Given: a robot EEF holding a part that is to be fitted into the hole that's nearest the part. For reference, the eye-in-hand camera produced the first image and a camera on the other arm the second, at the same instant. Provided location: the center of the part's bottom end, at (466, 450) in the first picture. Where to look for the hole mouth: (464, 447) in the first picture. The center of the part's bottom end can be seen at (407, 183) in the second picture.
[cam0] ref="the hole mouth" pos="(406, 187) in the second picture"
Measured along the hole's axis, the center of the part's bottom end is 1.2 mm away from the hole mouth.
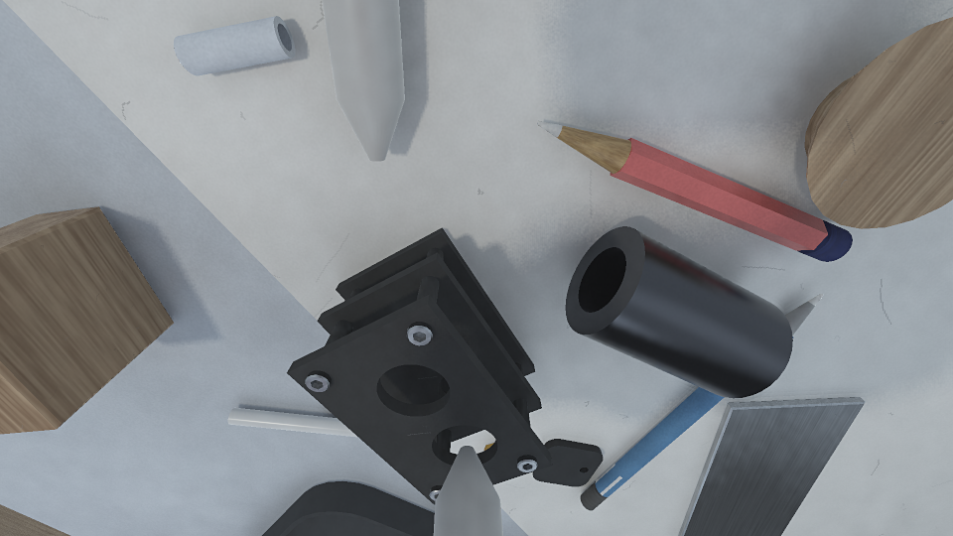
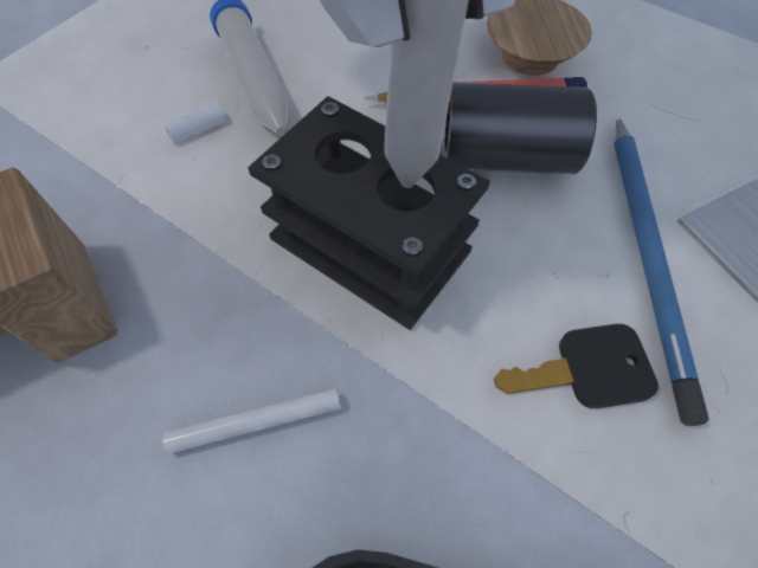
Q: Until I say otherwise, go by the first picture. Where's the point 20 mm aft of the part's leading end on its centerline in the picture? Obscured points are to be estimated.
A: (468, 530)
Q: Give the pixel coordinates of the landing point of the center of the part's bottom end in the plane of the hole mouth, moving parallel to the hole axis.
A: (467, 446)
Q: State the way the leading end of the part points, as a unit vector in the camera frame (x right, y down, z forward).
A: [-0.04, -0.51, 0.86]
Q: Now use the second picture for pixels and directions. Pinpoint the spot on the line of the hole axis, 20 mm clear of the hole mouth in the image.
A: (409, 140)
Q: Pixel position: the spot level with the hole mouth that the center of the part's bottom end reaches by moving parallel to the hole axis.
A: (407, 185)
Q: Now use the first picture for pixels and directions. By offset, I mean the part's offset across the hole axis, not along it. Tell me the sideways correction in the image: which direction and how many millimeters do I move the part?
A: Left, 0.6 mm
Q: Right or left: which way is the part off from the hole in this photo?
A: It's off to the right.
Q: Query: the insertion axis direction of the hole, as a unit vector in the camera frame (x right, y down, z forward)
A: [0.00, -0.50, 0.87]
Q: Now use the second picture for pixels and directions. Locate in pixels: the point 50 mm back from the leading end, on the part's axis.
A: (426, 36)
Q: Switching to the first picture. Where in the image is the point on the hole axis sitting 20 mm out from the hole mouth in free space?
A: (462, 525)
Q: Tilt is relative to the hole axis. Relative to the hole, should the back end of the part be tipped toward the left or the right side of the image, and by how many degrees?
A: Toward the left side, 2 degrees
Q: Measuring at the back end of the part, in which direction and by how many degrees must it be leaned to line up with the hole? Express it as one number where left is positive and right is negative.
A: +2°
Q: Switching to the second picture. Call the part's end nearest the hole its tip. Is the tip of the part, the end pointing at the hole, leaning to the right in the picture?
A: No
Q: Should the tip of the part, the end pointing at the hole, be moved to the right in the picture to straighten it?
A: Yes
